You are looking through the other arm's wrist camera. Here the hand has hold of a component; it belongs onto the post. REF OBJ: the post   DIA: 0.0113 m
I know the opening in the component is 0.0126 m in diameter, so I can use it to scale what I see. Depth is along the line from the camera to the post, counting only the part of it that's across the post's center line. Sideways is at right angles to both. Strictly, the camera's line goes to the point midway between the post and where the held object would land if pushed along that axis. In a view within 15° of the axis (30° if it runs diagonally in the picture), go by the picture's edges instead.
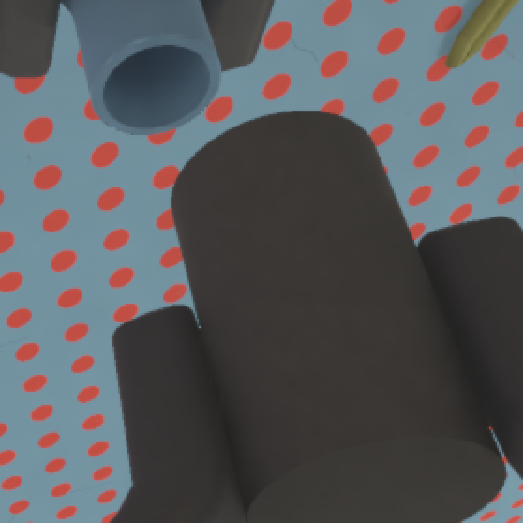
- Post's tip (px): (156,88)
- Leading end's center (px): (271,183)
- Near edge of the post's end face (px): (139,40)
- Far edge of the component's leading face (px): (286,242)
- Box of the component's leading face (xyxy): [170, 108, 376, 249]
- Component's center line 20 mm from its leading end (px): (332,374)
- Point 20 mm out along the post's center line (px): (202,260)

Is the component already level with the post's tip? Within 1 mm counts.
No
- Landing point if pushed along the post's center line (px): (250,121)
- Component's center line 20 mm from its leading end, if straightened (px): (335,372)

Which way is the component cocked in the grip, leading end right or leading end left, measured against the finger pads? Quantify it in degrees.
1° right

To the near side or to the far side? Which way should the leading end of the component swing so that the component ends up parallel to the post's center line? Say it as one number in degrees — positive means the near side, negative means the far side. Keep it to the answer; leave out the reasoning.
-1

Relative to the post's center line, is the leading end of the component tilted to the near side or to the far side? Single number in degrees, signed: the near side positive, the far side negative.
1

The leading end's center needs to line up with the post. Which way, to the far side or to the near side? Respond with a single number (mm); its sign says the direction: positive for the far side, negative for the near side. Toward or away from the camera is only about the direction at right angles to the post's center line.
-7.7

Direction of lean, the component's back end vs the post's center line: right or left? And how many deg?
1° left

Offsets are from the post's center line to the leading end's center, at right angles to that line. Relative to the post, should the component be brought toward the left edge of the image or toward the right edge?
It should be brought toward the left edge.

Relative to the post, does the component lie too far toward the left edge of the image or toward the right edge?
It lies too far toward the right edge.
